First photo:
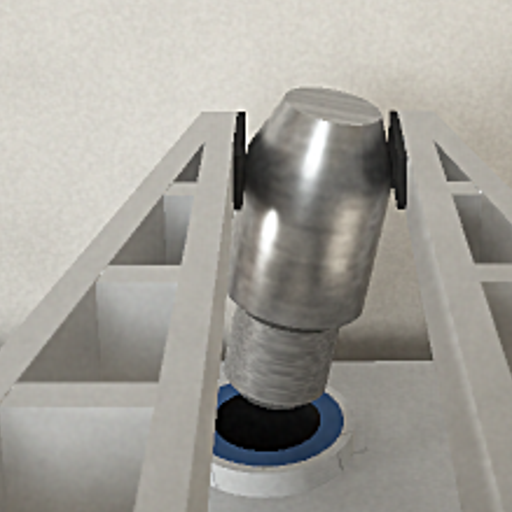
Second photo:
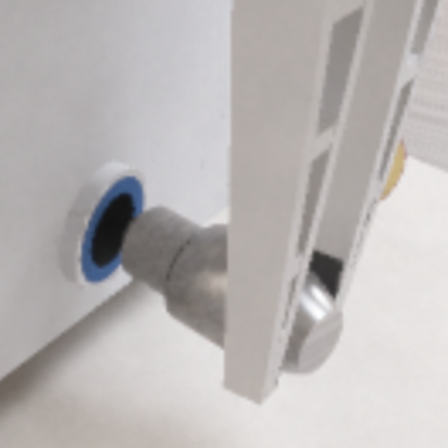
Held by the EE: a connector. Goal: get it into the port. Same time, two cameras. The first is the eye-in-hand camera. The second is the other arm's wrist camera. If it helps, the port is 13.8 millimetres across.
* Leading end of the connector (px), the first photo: (272, 388)
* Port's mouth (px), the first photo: (267, 419)
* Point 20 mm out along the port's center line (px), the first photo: (265, 280)
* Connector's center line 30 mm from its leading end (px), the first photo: (318, 172)
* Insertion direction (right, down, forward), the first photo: [0.01, 0.94, 0.33]
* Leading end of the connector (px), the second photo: (139, 236)
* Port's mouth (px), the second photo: (113, 230)
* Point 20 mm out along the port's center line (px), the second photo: (214, 272)
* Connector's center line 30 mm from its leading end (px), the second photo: (277, 317)
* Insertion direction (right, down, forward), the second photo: [-0.80, -0.34, 0.50]
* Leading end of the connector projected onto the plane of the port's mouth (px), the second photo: (111, 224)
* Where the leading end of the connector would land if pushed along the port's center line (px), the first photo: (272, 425)
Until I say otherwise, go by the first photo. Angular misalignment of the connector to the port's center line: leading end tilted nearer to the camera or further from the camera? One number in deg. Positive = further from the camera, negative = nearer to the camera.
-0.1
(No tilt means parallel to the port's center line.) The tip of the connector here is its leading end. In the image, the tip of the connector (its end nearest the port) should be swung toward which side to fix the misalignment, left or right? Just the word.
right
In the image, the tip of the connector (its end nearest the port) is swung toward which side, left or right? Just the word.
left
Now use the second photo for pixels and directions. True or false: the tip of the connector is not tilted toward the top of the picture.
False
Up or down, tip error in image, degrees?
Up 6.4°
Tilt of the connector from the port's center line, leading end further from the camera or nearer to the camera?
Further
